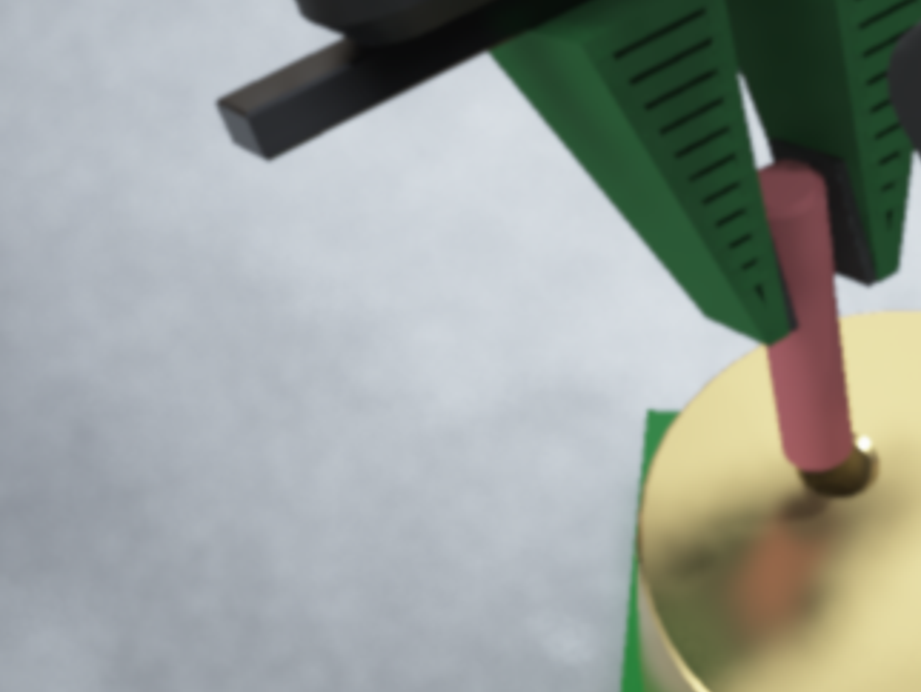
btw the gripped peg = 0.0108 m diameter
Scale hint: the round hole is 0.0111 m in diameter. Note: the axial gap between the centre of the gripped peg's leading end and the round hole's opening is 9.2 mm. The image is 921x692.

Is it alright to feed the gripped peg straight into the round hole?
Not yet. Swing the gripped peg's top 9.5° to the right and 5.1° toward the viewer, pivoting on its lower end. Shift the gripped peg 0.32 cm to the right and 0.38 cm away from the viewer. Then slide it straight in.

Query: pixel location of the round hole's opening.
(837, 463)

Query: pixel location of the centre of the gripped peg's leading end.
(818, 447)

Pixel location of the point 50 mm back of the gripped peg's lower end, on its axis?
(783, 196)

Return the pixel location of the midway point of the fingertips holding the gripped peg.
(801, 295)

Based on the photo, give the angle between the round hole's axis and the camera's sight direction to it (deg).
34.3°

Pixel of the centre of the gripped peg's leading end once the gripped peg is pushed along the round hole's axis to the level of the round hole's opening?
(814, 481)

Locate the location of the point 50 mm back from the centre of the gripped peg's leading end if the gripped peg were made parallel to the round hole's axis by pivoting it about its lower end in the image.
(844, 225)

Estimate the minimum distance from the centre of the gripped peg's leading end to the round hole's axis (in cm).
0.50 cm
